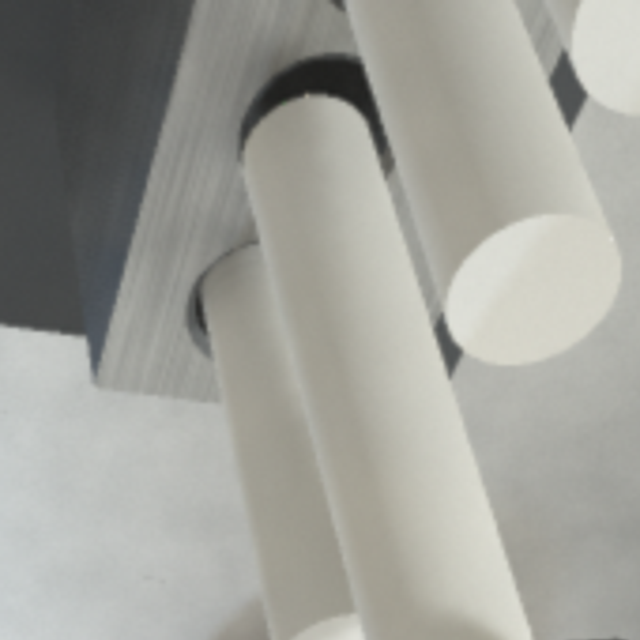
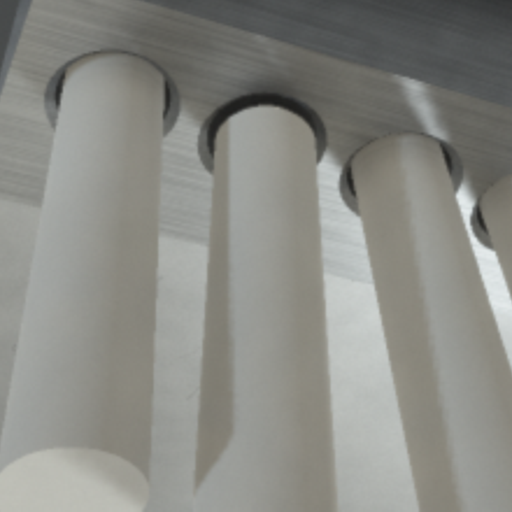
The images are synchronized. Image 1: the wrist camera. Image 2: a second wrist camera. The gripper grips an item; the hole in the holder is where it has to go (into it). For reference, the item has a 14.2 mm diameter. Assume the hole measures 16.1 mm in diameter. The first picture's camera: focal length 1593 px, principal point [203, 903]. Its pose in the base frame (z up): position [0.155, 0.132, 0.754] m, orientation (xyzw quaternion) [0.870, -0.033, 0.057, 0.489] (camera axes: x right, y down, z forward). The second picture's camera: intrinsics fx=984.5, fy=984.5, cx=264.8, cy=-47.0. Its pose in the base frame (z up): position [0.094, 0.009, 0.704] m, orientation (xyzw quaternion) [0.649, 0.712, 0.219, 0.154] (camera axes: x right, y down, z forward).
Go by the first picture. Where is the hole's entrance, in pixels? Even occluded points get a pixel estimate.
[323, 137]

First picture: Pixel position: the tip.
[304, 150]

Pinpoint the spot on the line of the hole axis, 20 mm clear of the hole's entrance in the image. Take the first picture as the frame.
[357, 253]

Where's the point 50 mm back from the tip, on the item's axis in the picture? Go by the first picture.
[405, 499]

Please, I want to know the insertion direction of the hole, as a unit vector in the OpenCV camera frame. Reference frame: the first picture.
[-0.13, -0.85, 0.51]

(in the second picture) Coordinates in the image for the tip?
[265, 140]

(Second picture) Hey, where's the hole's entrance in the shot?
[262, 143]

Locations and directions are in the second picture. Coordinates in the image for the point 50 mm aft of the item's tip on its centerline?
[265, 490]

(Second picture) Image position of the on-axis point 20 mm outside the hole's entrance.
[272, 249]

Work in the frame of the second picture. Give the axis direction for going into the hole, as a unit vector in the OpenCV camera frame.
[-0.06, -0.51, 0.86]

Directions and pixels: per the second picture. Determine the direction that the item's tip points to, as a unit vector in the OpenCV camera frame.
[0.00, -0.53, 0.85]

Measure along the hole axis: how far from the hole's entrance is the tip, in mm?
2 mm

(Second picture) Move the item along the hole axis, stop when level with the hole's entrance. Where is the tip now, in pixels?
[264, 130]

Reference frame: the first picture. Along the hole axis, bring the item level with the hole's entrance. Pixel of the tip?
[301, 138]

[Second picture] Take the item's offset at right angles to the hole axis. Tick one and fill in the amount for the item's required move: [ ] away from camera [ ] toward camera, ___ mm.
Away from camera, 2 mm

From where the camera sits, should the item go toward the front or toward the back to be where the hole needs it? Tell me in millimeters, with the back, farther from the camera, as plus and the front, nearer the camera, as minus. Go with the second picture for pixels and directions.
+2 mm

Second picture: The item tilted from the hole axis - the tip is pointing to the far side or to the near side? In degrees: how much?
near side, 1°

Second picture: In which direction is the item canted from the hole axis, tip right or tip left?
right

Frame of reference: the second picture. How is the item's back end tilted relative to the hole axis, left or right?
left
